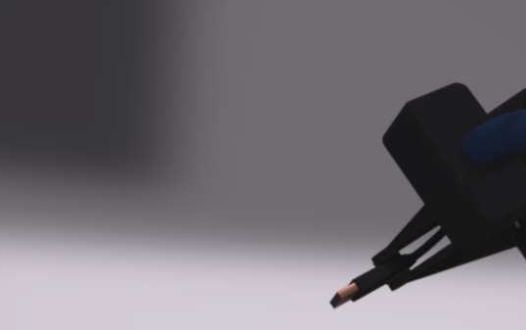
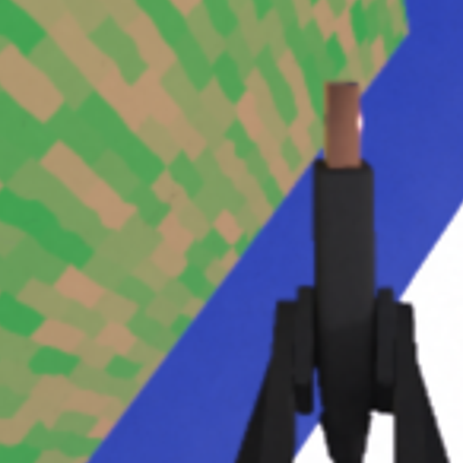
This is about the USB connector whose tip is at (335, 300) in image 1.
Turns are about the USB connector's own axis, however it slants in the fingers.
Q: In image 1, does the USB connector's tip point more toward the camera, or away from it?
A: Toward
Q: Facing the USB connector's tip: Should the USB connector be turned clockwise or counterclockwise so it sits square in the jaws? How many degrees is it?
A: 5 degrees clockwise
